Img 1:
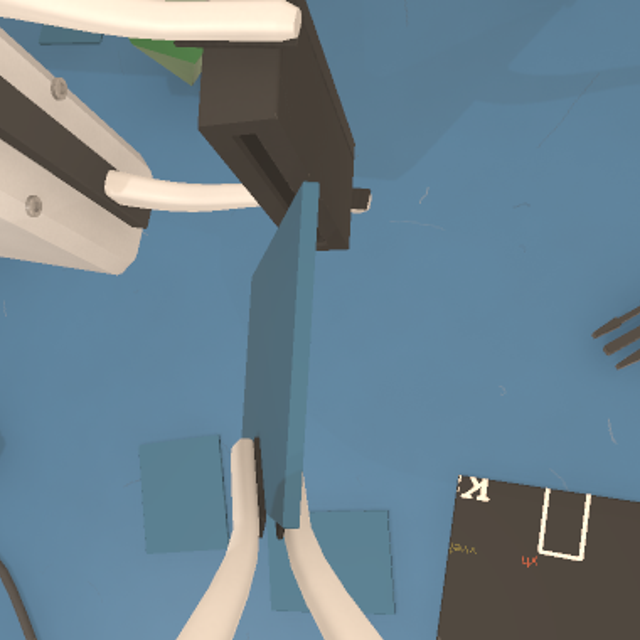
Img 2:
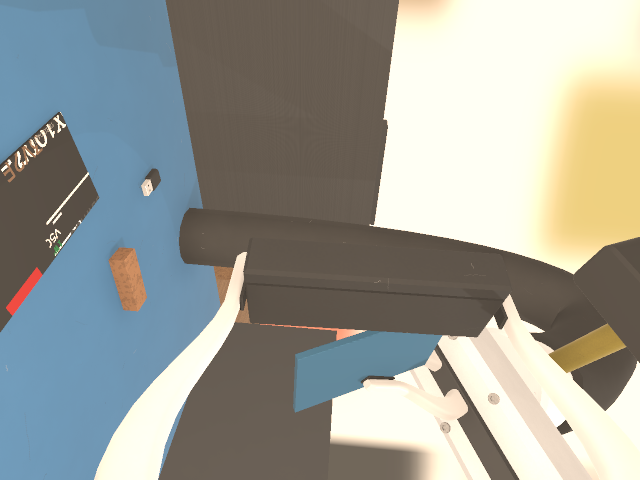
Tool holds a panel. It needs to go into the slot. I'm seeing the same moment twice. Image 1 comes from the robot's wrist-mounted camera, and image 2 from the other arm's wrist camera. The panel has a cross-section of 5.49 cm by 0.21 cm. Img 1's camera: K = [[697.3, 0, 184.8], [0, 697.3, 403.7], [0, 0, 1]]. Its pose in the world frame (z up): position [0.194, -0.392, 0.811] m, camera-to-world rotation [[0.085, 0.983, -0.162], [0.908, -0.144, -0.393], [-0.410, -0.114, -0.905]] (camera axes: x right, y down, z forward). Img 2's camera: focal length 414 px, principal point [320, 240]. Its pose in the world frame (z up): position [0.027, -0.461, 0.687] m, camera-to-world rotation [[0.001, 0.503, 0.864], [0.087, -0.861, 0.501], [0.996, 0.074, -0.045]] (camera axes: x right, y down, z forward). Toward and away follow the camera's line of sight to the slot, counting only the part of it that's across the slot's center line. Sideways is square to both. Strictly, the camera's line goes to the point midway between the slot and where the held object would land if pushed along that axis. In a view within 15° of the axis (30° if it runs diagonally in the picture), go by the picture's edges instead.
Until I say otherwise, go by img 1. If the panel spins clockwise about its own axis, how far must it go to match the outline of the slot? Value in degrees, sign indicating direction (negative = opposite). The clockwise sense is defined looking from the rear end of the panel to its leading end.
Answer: -23

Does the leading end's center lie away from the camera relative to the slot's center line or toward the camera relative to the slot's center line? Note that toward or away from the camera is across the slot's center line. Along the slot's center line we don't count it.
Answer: Toward

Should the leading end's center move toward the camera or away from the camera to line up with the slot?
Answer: Away
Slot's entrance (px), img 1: [290, 202]
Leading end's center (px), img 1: [277, 240]
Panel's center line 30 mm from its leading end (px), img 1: [266, 419]
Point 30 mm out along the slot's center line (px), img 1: [279, 370]
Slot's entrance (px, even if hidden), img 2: [364, 312]
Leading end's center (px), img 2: [382, 328]
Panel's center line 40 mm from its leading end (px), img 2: [363, 380]
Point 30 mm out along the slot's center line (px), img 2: [351, 357]
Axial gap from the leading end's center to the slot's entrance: 8.7 mm
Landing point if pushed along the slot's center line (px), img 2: [387, 313]
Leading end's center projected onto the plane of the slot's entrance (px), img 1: [280, 188]

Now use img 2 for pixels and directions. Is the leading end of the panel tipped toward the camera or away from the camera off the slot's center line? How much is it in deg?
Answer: 0°
